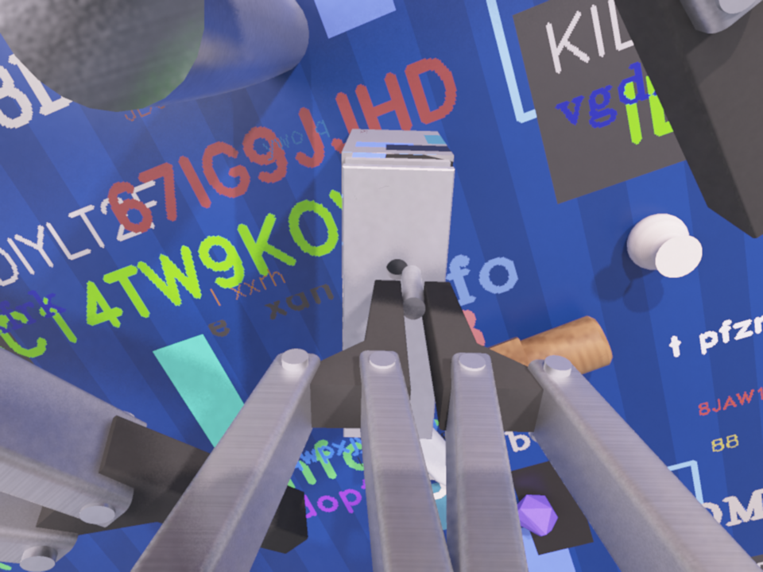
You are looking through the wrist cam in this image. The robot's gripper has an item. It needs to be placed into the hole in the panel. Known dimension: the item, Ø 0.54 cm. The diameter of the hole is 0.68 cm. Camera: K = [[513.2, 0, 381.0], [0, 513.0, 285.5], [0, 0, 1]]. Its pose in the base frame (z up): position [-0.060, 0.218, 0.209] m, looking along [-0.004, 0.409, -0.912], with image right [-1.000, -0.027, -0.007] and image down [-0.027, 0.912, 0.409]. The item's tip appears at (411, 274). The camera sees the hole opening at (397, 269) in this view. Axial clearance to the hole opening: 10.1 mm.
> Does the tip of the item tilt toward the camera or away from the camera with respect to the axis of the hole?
away
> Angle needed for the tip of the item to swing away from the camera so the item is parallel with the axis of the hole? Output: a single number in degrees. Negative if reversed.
-7
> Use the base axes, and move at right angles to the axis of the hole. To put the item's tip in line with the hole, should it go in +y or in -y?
+y
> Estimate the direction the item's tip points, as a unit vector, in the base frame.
[-0.04, 0.12, -0.99]
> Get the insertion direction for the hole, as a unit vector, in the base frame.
[0.00, 0.00, -1.00]
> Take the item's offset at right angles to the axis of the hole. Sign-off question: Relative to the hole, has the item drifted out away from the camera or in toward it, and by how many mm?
In toward the camera, 2.2 mm
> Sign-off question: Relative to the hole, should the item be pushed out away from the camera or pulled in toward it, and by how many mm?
Out away from the camera, 2.2 mm
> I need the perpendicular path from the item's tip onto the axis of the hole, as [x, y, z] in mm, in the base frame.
[3.7, 2.7, 0.0]
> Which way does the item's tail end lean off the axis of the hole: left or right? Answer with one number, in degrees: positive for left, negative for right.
1
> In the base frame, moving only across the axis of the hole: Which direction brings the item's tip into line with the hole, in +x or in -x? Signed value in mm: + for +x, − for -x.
3.7
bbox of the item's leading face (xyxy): [402, 265, 421, 283]
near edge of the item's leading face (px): (410, 265)
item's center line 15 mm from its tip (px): (412, 290)
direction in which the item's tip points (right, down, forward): [0.04, -0.29, 0.96]
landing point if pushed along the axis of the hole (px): (410, 261)
